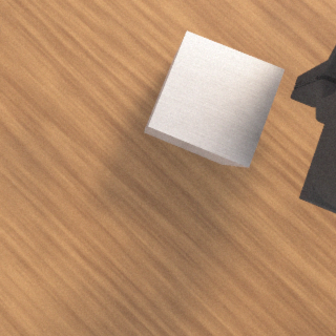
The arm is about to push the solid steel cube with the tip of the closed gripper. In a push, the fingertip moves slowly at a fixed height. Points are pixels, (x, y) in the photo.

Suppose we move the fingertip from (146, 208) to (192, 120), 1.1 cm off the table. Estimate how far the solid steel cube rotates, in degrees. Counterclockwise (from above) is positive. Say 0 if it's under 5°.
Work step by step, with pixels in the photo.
In the photo, it goes mostly up.
The center of mass is at (206, 104). Projected to the push's height, it's at (201, 107).
The push's line passes through the center of mass.
Pushing up, through the center of mass, slides it with almost no turn.
Answer: 0
